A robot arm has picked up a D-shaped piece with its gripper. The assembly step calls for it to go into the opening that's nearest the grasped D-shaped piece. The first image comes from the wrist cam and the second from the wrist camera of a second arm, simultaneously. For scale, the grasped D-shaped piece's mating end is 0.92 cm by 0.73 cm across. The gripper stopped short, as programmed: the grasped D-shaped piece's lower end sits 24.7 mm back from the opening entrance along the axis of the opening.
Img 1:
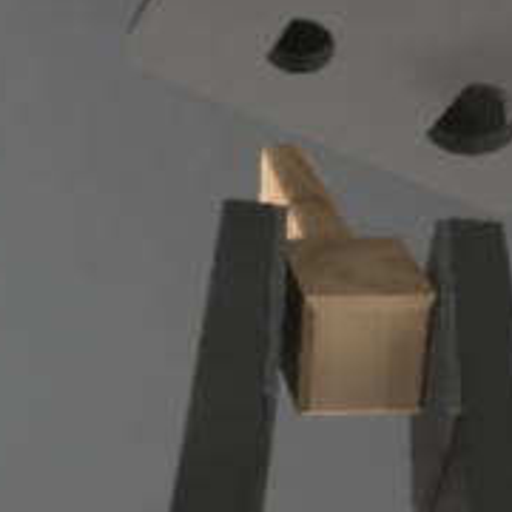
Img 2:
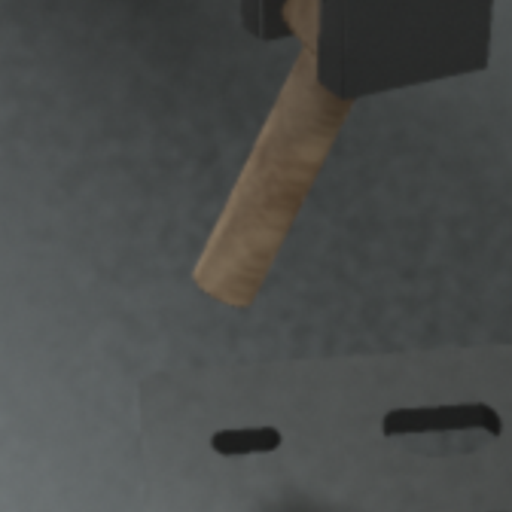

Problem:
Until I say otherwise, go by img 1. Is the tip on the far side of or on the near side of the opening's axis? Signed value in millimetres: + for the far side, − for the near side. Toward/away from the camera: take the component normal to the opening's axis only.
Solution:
1.9

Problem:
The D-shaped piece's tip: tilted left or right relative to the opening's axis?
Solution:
left

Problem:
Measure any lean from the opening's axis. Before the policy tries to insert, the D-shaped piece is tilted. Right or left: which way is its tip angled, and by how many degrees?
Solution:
Left, 10.9 degrees

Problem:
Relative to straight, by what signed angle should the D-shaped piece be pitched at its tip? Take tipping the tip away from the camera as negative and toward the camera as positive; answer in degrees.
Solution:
+26.0°

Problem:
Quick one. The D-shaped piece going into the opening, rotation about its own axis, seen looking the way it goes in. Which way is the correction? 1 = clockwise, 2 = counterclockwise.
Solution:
1

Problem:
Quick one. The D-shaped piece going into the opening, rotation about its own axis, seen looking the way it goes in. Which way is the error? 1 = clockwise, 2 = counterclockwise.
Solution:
2

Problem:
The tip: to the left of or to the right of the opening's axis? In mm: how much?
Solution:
1.0 mm left

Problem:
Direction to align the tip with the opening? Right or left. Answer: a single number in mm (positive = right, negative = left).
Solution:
1.0
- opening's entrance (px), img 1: (298, 46)
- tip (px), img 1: (280, 175)
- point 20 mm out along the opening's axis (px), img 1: (291, 141)
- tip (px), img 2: (222, 288)
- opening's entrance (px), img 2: (246, 440)
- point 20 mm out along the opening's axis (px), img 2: (239, 317)
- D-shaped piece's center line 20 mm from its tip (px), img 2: (284, 164)
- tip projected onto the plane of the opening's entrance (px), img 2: (231, 440)
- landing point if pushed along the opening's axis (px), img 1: (290, 56)

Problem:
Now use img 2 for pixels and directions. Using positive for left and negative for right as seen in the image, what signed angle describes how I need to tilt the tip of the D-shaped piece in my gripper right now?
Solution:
-28.0°

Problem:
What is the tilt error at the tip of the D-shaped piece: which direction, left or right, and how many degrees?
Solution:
Left, 28.0°
